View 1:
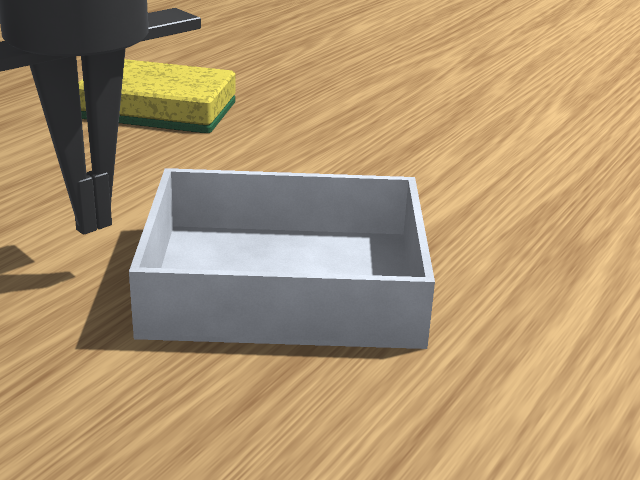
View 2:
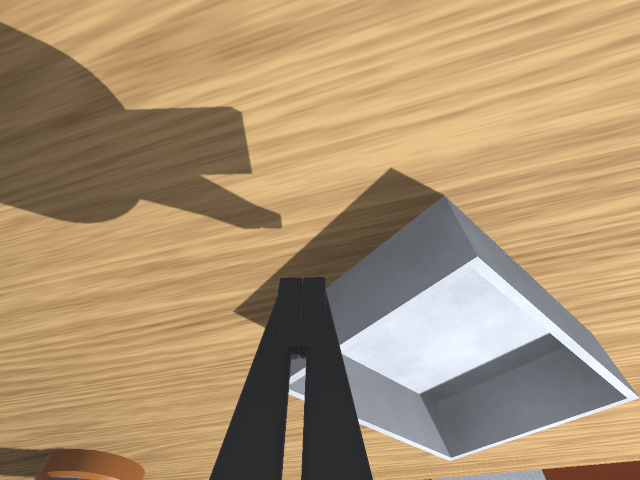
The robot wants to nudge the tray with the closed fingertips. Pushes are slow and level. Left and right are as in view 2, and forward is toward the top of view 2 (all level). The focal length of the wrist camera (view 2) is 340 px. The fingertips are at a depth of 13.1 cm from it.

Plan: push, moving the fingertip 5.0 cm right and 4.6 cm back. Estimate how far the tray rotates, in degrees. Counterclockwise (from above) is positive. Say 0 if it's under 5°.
0
